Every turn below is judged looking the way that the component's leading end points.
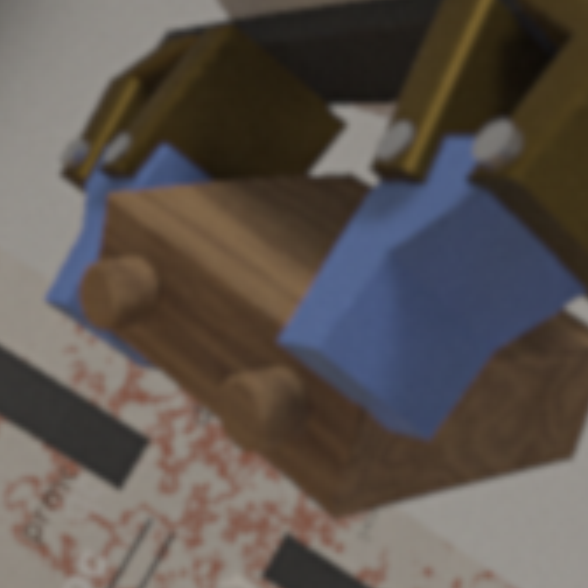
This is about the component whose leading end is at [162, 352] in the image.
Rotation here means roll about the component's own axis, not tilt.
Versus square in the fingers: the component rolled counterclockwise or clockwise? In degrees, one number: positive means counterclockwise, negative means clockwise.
22.8
